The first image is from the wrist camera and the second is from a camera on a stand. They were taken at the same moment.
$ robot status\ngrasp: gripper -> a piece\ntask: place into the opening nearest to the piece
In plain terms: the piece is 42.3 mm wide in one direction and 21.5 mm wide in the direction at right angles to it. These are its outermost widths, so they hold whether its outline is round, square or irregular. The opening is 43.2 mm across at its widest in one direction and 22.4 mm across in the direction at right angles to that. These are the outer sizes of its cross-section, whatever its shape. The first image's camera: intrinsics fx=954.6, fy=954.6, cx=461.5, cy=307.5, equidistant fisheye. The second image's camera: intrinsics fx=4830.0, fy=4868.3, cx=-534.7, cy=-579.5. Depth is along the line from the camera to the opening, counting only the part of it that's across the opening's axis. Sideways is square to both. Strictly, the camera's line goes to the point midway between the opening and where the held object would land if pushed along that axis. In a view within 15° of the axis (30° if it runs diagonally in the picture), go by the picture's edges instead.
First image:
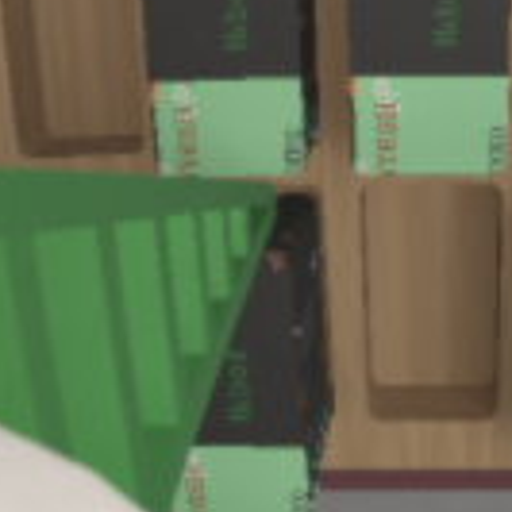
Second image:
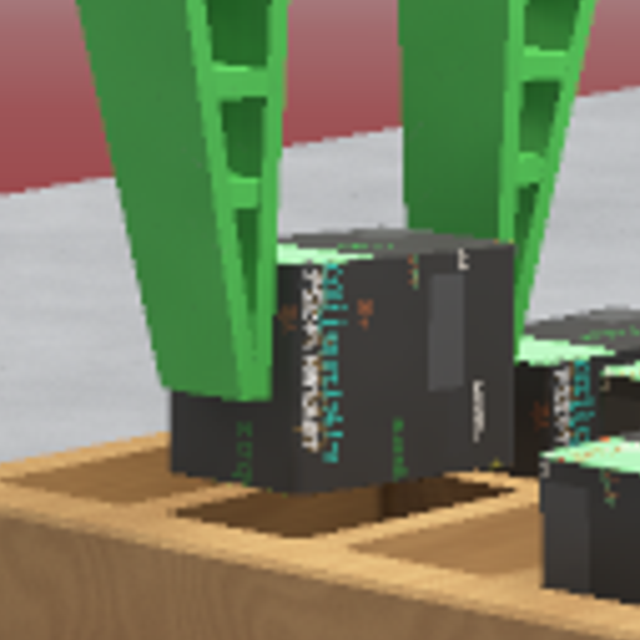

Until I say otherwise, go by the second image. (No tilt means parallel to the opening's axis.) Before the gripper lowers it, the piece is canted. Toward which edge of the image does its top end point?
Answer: Right
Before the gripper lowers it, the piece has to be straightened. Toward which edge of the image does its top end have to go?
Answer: Left
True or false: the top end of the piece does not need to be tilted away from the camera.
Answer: True
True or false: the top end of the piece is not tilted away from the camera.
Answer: False
